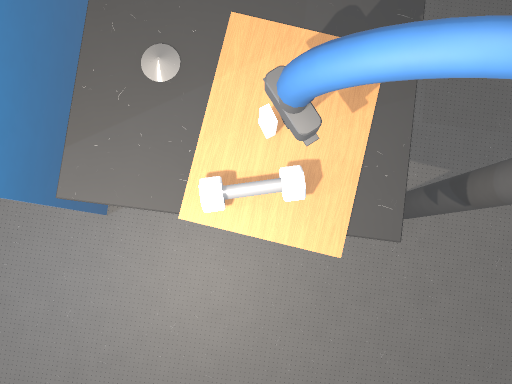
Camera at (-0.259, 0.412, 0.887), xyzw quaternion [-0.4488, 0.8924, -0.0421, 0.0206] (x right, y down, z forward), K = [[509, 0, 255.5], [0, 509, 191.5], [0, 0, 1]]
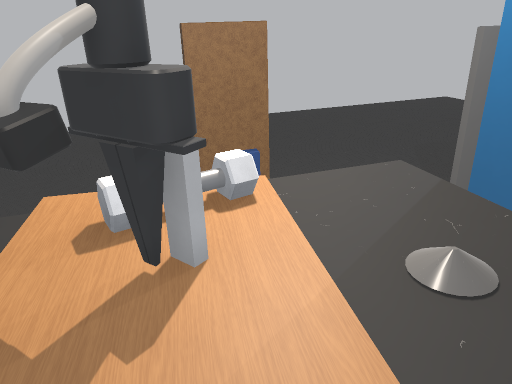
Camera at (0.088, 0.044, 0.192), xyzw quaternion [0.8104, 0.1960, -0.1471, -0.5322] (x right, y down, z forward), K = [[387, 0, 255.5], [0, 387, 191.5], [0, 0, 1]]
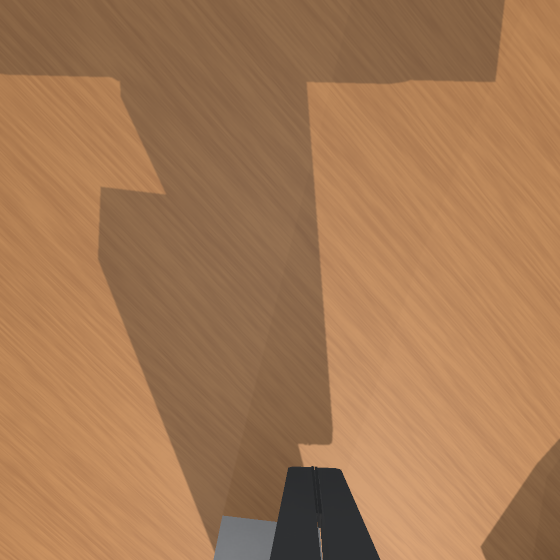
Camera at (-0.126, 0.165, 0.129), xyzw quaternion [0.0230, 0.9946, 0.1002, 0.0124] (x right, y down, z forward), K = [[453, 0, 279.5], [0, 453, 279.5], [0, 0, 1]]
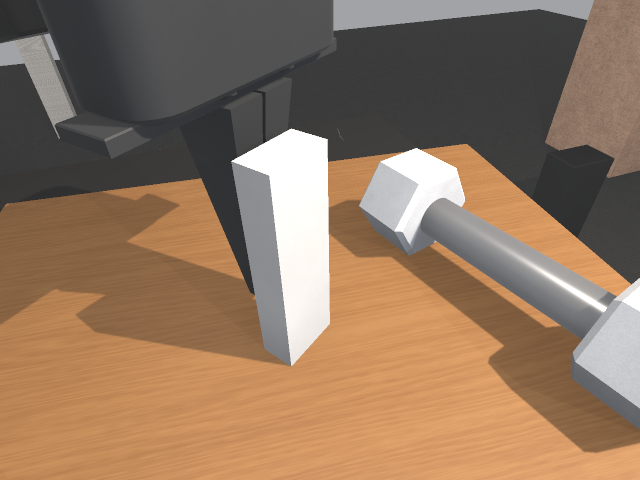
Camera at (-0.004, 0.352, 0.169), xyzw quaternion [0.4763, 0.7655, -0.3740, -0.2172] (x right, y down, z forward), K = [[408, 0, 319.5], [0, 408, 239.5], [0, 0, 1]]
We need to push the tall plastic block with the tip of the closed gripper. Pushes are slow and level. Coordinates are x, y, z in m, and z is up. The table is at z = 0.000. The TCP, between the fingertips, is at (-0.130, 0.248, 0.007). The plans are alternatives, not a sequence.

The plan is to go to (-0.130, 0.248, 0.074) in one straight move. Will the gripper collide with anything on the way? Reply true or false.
false

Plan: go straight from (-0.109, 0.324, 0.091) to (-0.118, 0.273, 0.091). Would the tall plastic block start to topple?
Yes

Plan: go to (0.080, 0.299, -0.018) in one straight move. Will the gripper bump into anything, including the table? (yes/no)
yes

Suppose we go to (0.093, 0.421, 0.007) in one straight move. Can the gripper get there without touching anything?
No

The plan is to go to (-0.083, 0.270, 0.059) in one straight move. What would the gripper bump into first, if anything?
The tall plastic block
